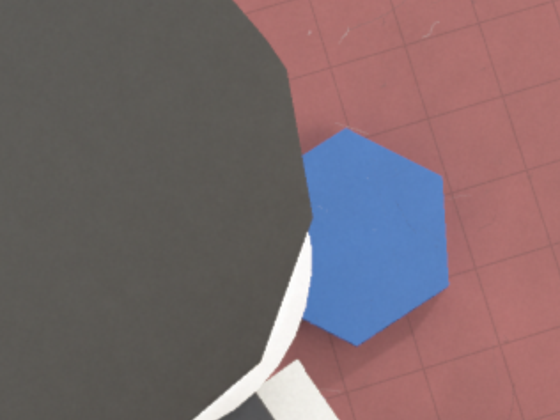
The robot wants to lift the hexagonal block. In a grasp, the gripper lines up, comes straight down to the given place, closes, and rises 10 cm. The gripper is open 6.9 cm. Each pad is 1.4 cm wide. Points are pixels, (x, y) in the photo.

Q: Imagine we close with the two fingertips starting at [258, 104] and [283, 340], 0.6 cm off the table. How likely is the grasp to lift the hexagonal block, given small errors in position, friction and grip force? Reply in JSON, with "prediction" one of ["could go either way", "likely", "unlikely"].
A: {"prediction": "could go either way"}
